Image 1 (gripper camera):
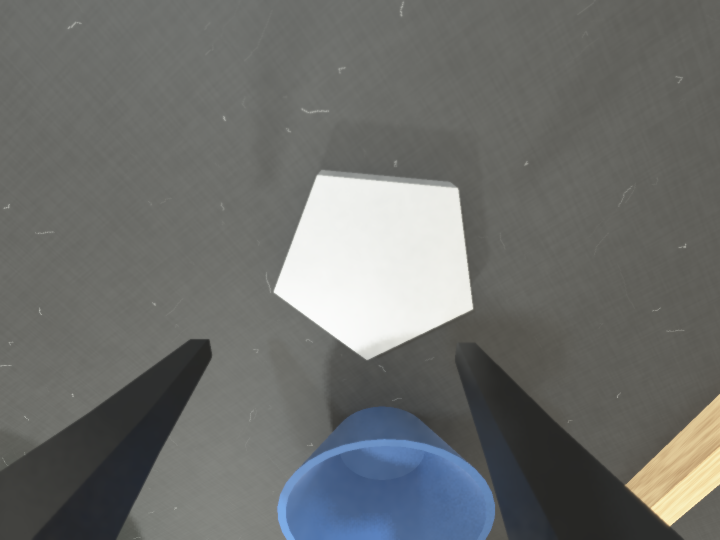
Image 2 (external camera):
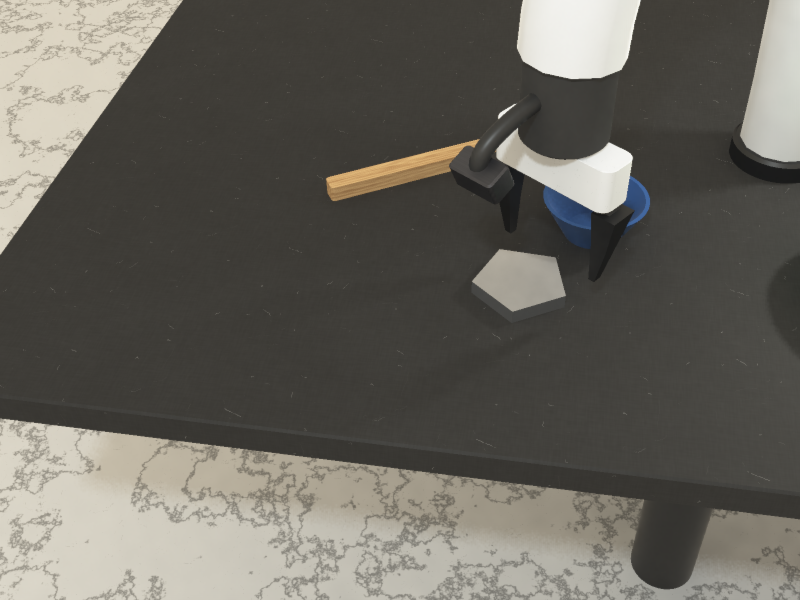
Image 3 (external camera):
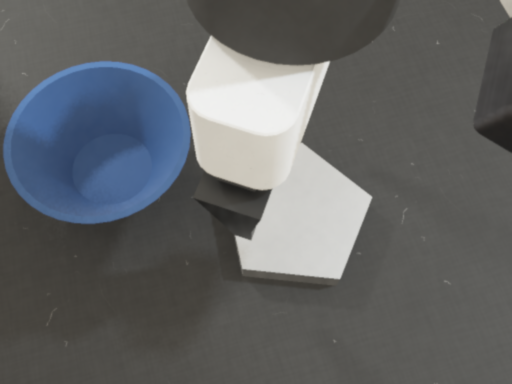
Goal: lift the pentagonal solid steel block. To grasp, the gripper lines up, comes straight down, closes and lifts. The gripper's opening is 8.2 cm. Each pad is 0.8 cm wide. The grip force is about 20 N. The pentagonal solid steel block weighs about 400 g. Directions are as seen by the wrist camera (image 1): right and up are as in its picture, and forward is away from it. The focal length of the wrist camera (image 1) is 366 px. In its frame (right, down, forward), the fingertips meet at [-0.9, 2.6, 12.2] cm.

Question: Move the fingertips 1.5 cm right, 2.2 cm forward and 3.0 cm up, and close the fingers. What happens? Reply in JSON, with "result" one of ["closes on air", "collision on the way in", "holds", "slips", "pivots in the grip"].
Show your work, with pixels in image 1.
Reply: Open fingertips: [272, 260] and [479, 262]
Their height above the table: 0.5 cm
Way in: clear.
The fingers overlap it by 0.7 cm from their tips.
Width at the pads: 7.2 cm
Once gripped, the pads press on it about 20° from head-on.
Weight: about 400 g
Center of mass: [376, 264], 0.1 cm horizontally from the middle of where it's gripped
The pads can hold that.
Answer: {"result": "holds"}
